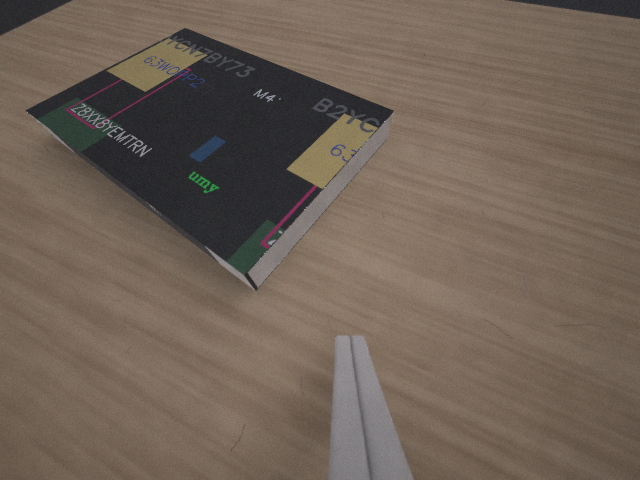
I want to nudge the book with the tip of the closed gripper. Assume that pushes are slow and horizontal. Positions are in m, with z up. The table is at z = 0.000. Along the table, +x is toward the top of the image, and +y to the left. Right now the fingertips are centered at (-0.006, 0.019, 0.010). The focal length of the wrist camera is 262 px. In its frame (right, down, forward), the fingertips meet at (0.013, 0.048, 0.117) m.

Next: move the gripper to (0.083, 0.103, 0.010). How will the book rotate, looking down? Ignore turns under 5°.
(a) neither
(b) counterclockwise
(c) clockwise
c

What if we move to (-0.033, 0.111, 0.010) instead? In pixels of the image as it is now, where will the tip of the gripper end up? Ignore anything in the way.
(126, 419)

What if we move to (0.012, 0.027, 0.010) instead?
(331, 306)

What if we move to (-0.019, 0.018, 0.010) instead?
(354, 381)

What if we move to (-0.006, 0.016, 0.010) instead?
(355, 348)
